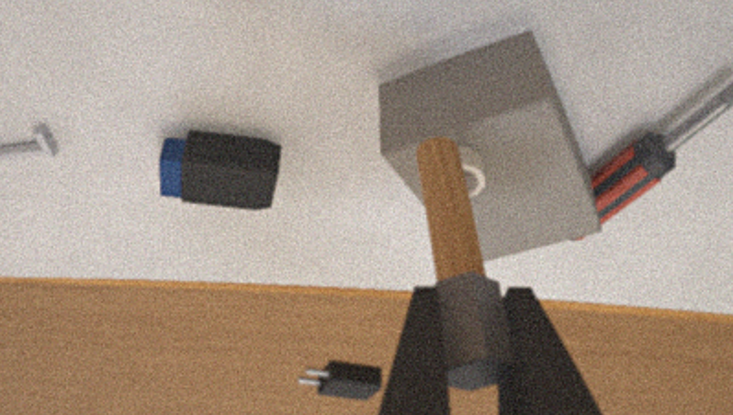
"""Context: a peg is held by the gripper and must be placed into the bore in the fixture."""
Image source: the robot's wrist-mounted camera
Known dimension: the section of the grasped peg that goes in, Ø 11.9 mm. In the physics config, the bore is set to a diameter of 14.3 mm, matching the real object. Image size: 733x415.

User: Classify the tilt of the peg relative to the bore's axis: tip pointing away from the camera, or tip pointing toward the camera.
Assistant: Away
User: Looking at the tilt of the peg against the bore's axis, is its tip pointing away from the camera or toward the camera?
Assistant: Away
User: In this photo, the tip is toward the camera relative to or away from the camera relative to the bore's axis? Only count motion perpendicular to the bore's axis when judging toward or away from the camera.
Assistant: Toward
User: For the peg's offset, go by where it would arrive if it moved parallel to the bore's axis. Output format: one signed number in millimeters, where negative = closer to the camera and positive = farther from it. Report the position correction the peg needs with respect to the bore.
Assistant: 19.6
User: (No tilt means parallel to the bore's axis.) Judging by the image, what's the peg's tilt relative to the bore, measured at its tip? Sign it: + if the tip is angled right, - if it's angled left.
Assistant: -4°
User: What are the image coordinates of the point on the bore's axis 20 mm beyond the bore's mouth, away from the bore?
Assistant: [461, 237]
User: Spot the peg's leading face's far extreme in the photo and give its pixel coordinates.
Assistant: [438, 162]
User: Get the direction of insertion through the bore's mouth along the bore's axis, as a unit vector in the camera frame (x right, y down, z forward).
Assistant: [0.00, -0.92, 0.40]
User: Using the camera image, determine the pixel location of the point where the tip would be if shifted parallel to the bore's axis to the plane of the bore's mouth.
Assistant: [436, 142]
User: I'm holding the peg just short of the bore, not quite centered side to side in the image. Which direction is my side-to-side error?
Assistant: Leftward.
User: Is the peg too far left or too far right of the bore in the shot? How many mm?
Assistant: Left, 4.5 mm
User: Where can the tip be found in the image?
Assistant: [436, 150]
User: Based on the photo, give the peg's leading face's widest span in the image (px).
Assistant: 37
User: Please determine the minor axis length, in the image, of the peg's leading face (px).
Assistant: 26
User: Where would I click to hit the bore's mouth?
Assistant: [455, 183]
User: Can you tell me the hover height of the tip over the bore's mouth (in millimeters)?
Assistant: 3.0
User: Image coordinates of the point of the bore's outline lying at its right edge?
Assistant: [479, 181]
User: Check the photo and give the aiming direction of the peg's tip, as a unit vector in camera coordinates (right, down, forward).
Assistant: [-0.07, -0.89, 0.46]
